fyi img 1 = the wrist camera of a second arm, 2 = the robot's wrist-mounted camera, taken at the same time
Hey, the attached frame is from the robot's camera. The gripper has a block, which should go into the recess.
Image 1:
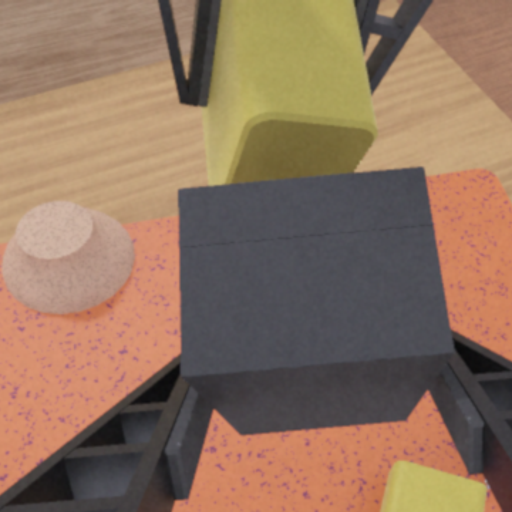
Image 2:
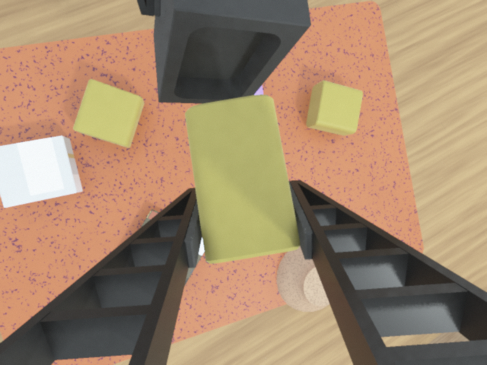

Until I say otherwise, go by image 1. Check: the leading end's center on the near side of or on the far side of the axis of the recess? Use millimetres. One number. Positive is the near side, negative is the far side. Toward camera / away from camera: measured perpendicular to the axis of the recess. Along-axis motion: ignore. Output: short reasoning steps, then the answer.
Image 1: leading end at [287, 187], recess at [307, 255]
Image 2: leading end at [232, 124], recess at [221, 71]
Let g be the gap along the axis, d the offset away from image 1's camera, and s the offset to the right in image 1
s ≈ -3.1 mm
In image 1 it looks 15.4 mm out along the axis: 0.9 g - 0.43 d - 0.01 s = 15.4
In image 2 it looks 18.4 mm out along the axis: 0.89 g + 0.45 d - 0.14 s = 18.4
Solving: g = 18.6 mm, d = 3.2 mm
Final answer: -3.2
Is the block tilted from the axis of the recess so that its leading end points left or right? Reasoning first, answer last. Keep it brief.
Leading end at [287, 187]
30 mm back along its center line: [272, 76]
If it were straight, that would be at [278, 77]
The difference has a component of 5.9 px left
At about 4.2 px/mm, that's 5.9 / 4.2 = 1.4 mm
Its tail end leans asin(1.4 / 30) = 3° that way, so its leading end points right
Final answer: Right
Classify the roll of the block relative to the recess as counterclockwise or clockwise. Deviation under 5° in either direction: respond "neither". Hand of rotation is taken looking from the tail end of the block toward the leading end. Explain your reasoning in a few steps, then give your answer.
Across its leading end, its midline runs from [230, 183] to [340, 190]
Matched to the recess, that would run from [230, 194] to [344, 179]
So it's rolled about 20° counterclockwise
Final answer: Counterclockwise
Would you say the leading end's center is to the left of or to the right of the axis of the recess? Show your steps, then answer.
Leading end at [287, 187], recess at [307, 255]
Gap along the axis ≈ 18.7 mm
Pushed straight in, it lands at [293, 263]
Its miss has a component of 14.9 px left
Scale that way ≈ 4.73 px/mm
Offset = 14.9 / 4.73 = 3.2 mm
Final answer: Left
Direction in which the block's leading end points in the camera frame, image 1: [0.13, 0.95, -0.28]
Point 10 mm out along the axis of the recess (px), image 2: [223, 97]
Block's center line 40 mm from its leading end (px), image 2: [250, 233]
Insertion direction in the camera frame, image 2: [-0.11, -0.98, 0.14]
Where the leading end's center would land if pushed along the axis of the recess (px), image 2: [227, 76]
